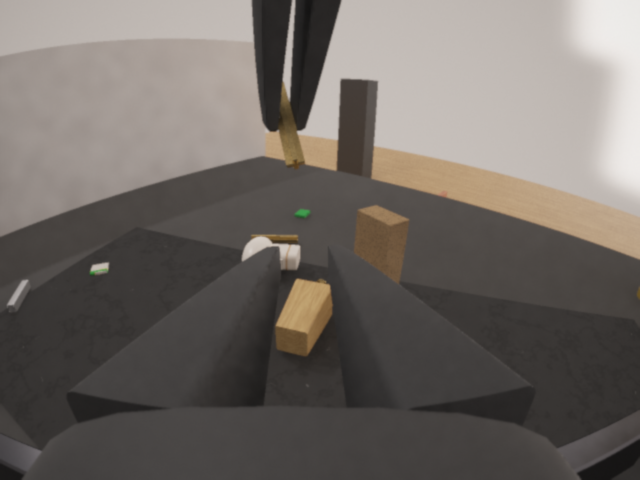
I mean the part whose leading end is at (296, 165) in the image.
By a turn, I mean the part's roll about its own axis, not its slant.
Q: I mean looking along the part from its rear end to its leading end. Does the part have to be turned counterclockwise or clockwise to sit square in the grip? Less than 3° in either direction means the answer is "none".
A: Counterclockwise
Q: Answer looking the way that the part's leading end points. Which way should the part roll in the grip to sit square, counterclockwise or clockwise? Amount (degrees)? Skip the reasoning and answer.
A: 17° counterclockwise
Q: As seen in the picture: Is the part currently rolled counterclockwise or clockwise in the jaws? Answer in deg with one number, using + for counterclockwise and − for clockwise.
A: 17
